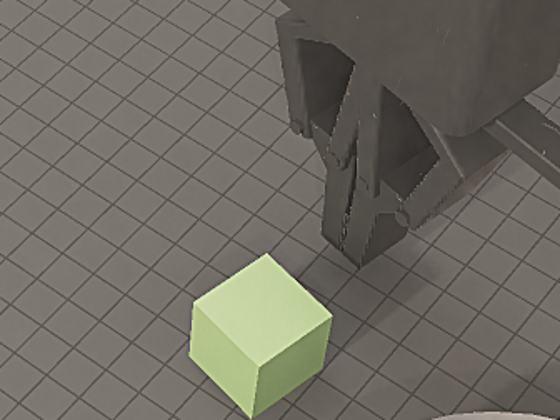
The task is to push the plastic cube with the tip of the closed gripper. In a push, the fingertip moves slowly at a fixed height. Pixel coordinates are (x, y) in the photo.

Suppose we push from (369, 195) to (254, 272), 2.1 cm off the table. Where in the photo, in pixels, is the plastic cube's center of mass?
(259, 336)

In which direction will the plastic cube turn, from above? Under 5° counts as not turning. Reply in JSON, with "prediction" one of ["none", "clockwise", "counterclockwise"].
{"prediction": "counterclockwise"}
